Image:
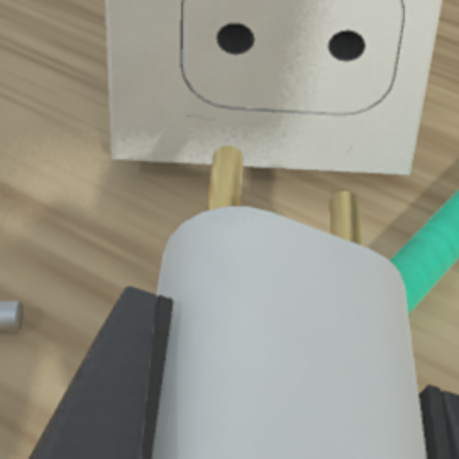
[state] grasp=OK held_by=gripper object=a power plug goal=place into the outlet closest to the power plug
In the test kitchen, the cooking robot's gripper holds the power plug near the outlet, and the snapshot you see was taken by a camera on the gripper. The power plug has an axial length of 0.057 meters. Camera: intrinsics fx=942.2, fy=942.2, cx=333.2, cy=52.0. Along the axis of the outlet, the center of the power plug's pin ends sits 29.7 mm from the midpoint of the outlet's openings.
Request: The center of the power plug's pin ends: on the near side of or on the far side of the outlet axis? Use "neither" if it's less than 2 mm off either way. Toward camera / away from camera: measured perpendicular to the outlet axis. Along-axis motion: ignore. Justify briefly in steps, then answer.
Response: Tip at (287, 177), outlet at (291, 42)
Gap along the axis ≈ 29.7 mm
Pushed straight in, it lands at (288, 64)
Its miss has a component of 22.5 px to the far side
Scale that way ≈ 4.86 px/mm
Offset = 22.5 / 4.86 = 4.6 mm
Answer: far side
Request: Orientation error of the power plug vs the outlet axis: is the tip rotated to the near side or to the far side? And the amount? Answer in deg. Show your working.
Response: Tip at (287, 177)
30 mm back along its center line: (285, 342)
If it were straight, that would be at (285, 342)
The difference has a component of 0.0 px to the near side
At about 5.55 px/mm, that's 0.0 / 5.55 = 0.0 mm
Its back end leans asin(0.0 / 30) = 0° that way
Answer: 0 degrees
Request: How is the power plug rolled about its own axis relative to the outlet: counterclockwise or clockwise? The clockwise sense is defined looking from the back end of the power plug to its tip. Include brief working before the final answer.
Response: Across its tip, its midline runs from (215, 150) to (356, 204)
Matched to the outlet, that would run from (208, 173) to (365, 182)
So it's rolled about 23° clockwise
Answer: clockwise
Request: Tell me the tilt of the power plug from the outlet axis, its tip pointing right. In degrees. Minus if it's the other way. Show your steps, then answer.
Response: Tip at (287, 177)
30 mm back along its center line: (285, 342)
If it were straight, that would be at (285, 342)
The difference has a component of 0.3 px left
At about 8.32 px/mm, that's 0.3 / 8.32 = 0.0 mm
Its back end leans asin(0.0 / 30) = 0° that way
Answer: 0
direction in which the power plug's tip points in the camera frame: [-0.03, -0.55, 0.84]
